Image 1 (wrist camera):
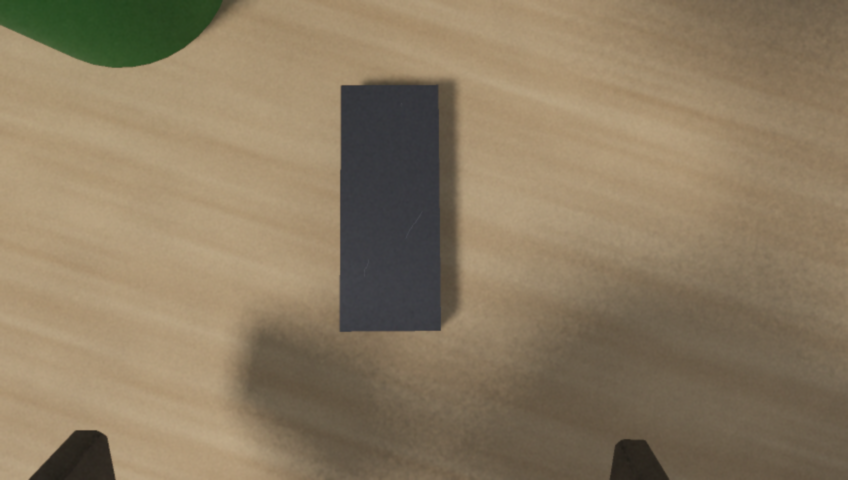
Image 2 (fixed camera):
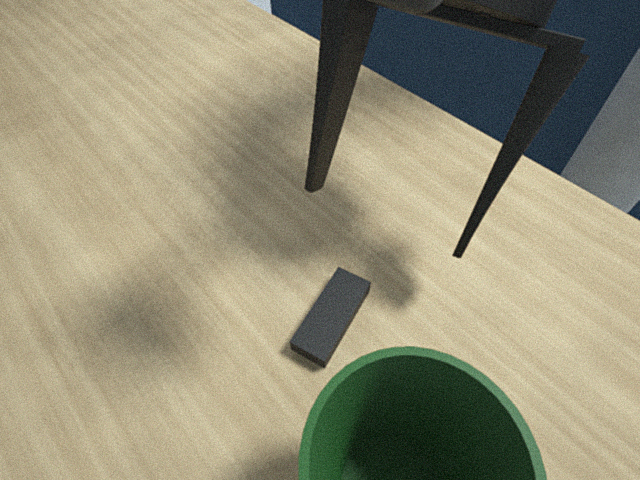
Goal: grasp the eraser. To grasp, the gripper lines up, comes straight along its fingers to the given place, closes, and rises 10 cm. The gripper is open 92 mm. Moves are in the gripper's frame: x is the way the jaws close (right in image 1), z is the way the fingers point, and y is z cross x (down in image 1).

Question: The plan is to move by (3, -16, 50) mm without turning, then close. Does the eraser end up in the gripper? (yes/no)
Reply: yes

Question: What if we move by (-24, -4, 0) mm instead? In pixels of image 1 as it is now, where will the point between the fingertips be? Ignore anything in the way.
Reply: (231, 448)
